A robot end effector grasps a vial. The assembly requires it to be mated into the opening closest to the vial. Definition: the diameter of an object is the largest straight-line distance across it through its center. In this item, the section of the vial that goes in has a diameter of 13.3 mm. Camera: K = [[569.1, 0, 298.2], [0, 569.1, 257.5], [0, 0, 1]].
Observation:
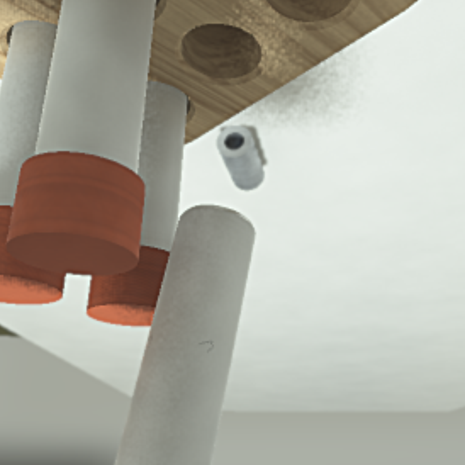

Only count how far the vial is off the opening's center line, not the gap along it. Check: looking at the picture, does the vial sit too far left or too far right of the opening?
Too far right
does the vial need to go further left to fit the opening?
yes
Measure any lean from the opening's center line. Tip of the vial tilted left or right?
Right
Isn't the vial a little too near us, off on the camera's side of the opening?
No
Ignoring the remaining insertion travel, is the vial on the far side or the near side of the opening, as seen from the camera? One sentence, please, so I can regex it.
It is on the far side.
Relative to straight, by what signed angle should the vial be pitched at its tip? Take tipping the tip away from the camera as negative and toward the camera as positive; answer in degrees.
+4°
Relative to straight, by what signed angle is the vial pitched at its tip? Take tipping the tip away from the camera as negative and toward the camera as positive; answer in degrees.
-4°
